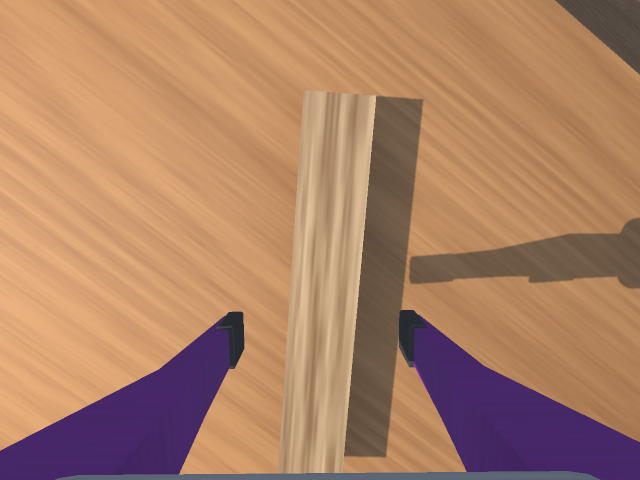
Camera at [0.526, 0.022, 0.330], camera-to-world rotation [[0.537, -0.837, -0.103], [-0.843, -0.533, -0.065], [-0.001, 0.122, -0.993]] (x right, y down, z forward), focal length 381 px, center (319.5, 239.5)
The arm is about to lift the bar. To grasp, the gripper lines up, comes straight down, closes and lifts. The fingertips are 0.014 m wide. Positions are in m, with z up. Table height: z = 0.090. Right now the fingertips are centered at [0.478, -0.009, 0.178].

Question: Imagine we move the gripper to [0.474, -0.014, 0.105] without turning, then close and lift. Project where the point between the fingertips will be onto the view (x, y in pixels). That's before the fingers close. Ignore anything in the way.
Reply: [324, 296]

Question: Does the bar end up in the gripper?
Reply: Yes.

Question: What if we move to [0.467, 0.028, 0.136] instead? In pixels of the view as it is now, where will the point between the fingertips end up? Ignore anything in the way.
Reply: [250, 282]

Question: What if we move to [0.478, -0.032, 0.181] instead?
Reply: [369, 361]

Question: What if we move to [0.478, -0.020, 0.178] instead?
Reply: [343, 343]

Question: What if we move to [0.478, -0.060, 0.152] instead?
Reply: [408, 365]

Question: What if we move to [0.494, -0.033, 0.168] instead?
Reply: [386, 322]

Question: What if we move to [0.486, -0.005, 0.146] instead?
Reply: [322, 289]

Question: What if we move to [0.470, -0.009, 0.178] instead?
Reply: [310, 346]
